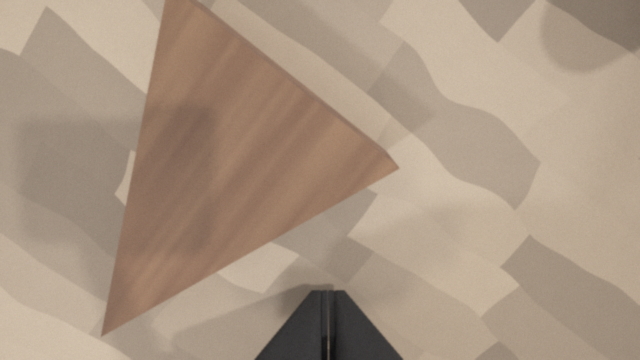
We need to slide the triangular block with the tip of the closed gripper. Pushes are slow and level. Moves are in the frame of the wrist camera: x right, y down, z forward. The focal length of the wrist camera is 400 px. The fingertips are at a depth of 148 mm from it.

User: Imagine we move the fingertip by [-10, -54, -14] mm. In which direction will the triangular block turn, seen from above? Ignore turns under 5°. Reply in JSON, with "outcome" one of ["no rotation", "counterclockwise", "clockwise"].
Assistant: {"outcome": "counterclockwise"}
